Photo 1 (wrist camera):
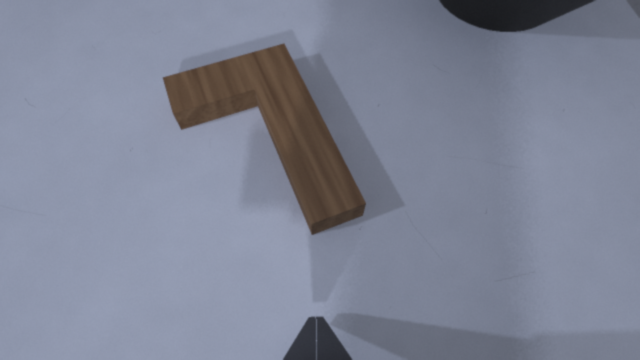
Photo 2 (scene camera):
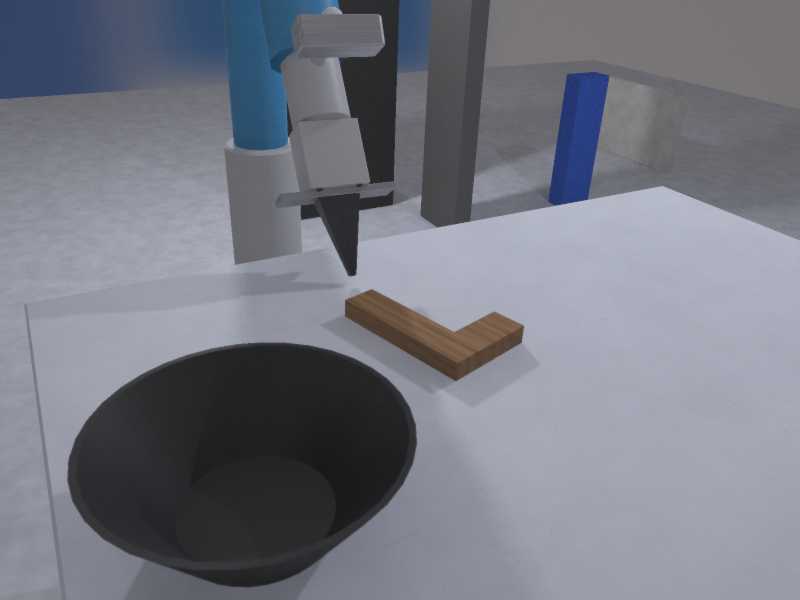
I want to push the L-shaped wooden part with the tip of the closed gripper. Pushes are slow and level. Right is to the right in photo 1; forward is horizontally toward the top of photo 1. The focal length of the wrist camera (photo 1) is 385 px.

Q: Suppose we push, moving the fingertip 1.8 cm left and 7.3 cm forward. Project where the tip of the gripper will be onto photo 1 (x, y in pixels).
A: (281, 168)

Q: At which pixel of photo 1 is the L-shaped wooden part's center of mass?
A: (271, 118)

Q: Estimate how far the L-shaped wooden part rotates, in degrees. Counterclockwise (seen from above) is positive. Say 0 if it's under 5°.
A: 0

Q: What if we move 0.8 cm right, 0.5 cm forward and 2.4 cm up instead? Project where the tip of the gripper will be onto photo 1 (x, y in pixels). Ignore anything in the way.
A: (337, 294)

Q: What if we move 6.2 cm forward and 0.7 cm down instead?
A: (316, 194)

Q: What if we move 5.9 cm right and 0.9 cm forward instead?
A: (454, 299)

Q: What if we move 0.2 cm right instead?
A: (320, 320)
